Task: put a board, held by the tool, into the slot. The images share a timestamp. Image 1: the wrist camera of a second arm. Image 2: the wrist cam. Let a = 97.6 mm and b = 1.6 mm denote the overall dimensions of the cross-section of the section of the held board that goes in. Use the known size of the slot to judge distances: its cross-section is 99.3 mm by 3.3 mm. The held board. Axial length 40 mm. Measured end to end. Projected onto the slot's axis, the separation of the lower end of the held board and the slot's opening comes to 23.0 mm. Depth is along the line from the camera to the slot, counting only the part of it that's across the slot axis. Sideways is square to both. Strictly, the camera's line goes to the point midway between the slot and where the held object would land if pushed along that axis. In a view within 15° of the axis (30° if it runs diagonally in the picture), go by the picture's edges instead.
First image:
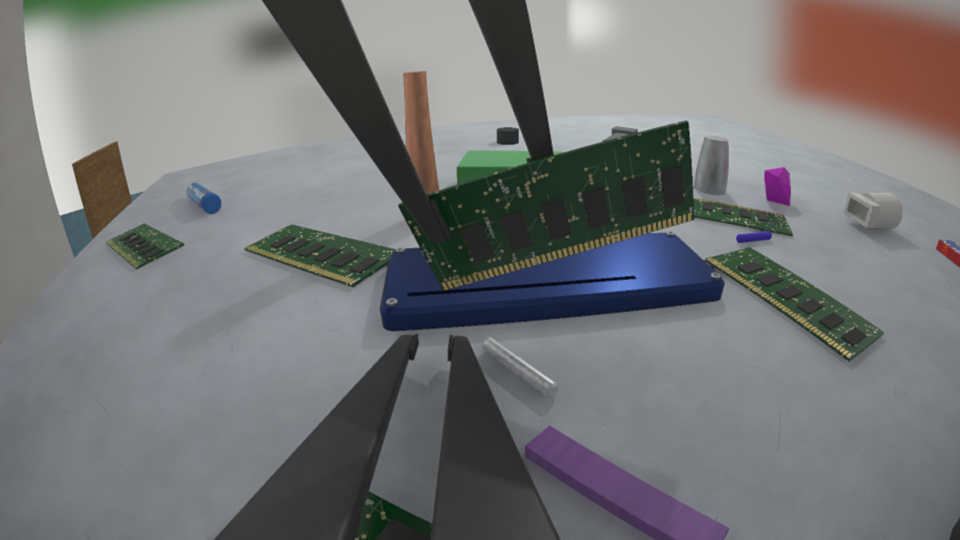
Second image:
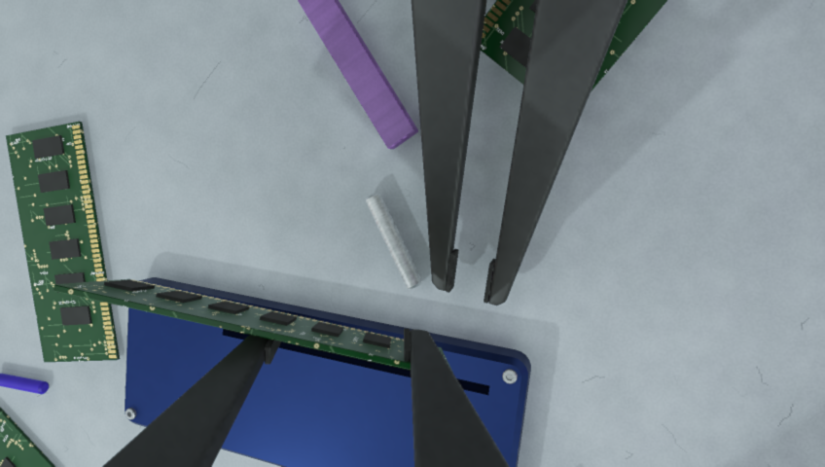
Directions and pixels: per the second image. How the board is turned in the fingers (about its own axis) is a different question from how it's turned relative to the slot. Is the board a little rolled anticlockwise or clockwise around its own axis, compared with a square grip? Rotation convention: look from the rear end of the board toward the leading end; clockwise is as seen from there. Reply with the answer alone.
Clockwise
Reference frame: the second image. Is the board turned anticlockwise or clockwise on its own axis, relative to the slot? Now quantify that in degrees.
5° clockwise
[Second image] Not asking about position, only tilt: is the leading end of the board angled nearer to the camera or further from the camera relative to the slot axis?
Further
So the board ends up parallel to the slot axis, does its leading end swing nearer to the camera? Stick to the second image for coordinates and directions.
Yes
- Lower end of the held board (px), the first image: x=569, y=254
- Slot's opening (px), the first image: x=526, y=286
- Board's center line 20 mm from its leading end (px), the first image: x=557, y=210
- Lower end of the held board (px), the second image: x=285, y=315
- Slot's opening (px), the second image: x=346, y=358
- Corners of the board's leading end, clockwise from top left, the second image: x=138, y=280, x=432, y=345, x=431, y=350, x=136, y=285
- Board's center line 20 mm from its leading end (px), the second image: x=271, y=322
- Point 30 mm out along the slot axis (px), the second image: x=304, y=389
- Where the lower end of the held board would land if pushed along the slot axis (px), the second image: x=319, y=300
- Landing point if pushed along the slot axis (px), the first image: x=565, y=307
